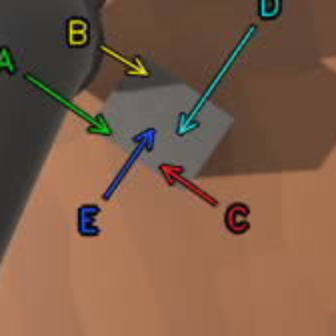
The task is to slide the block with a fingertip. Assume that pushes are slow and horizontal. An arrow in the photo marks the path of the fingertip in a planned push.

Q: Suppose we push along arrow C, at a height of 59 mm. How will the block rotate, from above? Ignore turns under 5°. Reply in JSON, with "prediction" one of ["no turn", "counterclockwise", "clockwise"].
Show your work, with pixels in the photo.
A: The push goes from (214, 203) to (163, 167).
In the photo, it goes mostly left.
The center of mass is at (161, 119).
The push's line passes below the center of mass.
Pushing left, below the center of mass, turns it clockwise.
Answer: {"prediction": "clockwise"}
